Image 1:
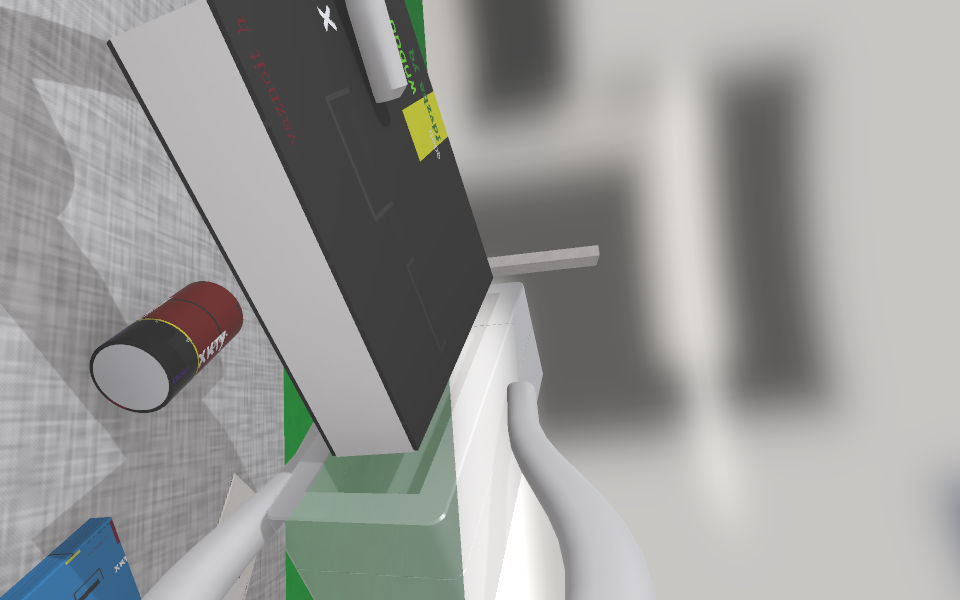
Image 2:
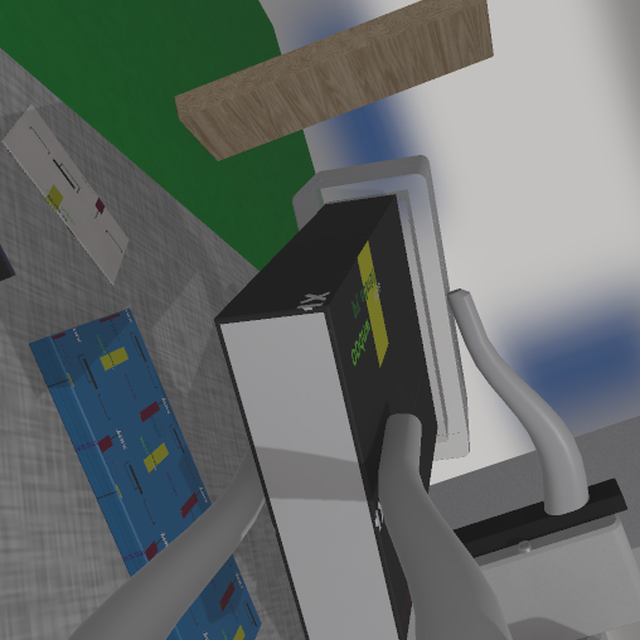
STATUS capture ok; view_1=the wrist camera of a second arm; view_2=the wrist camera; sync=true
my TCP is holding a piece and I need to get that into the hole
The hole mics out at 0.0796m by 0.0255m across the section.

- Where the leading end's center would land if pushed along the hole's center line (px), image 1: [431, 359]
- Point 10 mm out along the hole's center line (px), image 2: [383, 347]
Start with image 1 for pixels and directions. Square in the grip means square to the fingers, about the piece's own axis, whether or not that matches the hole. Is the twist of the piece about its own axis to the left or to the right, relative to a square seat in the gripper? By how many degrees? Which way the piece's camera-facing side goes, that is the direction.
0°
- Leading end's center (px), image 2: [384, 320]
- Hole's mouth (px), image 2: [386, 333]
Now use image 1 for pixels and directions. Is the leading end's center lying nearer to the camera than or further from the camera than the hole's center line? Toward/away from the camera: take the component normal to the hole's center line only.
Further
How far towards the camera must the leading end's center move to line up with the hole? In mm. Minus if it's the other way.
4.3
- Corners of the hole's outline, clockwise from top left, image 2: [317, 212], [405, 199], [447, 441], [369, 451]
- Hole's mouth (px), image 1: [423, 371]
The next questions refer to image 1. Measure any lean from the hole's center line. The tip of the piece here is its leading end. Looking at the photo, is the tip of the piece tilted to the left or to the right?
To the right.
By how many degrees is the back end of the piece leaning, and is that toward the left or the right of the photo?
4°, toward the left.
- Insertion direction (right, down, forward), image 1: [0.23, 0.87, 0.44]
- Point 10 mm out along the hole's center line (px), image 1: [412, 338]
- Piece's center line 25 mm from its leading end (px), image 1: [395, 266]
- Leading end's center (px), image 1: [428, 350]
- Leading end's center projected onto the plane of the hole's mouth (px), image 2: [385, 317]
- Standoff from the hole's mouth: 2.8 mm
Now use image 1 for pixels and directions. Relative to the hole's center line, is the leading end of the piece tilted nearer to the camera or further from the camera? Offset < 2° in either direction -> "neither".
neither
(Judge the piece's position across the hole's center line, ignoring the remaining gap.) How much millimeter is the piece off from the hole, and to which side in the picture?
3.1 mm to the right
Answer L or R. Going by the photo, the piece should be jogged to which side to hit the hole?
L
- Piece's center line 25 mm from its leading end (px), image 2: [370, 358]
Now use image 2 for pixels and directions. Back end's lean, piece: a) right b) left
b
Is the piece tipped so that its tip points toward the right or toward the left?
Its tip points toward the right.
